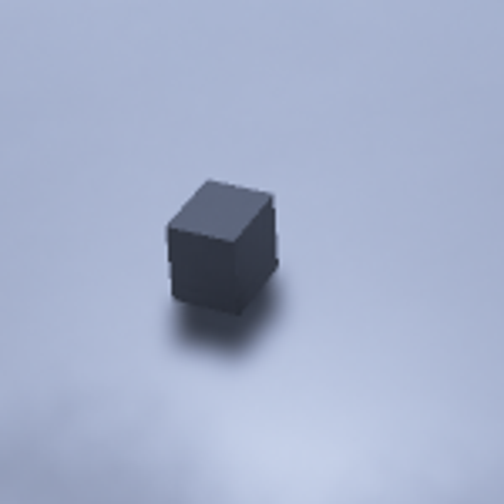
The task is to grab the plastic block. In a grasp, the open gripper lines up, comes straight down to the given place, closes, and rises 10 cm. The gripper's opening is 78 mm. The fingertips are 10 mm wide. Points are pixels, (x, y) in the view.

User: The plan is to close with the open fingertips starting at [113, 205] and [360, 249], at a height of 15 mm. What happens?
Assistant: It's held firmly, and lifts cleanly.
